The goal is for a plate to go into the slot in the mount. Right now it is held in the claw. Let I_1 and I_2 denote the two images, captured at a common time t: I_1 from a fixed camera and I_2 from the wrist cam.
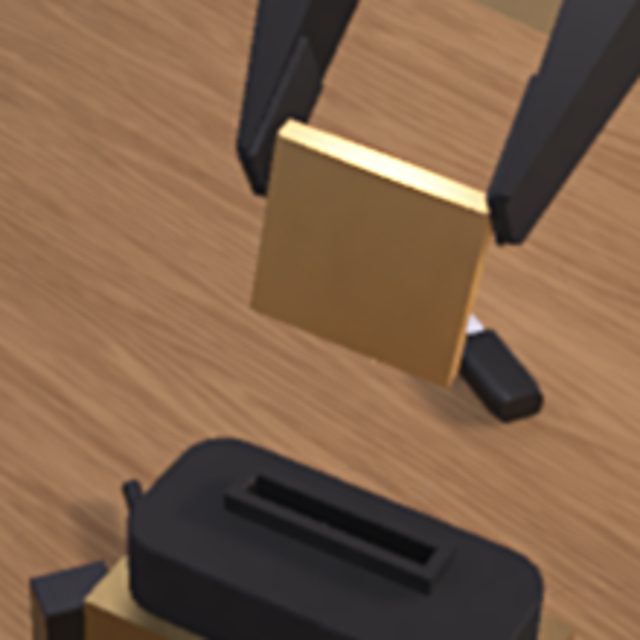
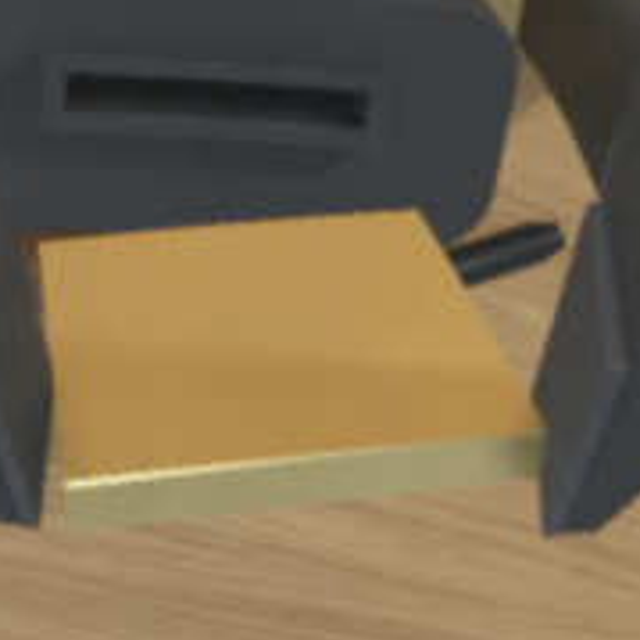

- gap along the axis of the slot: 49.2 mm
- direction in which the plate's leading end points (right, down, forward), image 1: [-0.13, 0.76, 0.64]
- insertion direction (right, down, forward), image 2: [-0.09, -0.66, 0.75]
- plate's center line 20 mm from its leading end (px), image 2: (262, 333)
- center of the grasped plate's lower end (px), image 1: (351, 341)

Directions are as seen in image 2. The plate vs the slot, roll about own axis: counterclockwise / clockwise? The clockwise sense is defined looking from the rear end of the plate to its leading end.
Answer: counterclockwise

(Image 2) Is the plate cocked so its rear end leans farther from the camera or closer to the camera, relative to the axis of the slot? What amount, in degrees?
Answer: 1° farther
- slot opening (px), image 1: (339, 518)
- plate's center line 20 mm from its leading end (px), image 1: (367, 268)
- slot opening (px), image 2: (216, 100)
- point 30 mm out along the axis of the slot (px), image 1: (345, 415)

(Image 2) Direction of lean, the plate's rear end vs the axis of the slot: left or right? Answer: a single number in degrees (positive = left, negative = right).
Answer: -7

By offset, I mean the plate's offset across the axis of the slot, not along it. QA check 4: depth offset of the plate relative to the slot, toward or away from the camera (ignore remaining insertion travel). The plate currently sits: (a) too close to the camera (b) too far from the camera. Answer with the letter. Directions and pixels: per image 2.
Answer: a

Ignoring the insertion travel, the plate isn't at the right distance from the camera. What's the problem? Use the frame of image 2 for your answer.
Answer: It's too close to the camera.
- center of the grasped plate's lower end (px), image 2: (231, 245)
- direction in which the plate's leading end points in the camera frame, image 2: [-0.20, -0.66, 0.72]
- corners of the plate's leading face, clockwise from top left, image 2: (38, 242), (416, 209), (413, 251), (43, 285)
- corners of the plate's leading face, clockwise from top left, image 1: (260, 294), (456, 373), (446, 390), (249, 309)
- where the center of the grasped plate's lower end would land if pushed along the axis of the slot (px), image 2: (216, 93)
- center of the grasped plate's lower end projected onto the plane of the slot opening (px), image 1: (341, 515)
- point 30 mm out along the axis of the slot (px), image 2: (224, 185)

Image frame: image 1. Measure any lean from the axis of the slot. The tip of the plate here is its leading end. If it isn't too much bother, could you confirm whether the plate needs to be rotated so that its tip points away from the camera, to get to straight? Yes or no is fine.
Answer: No
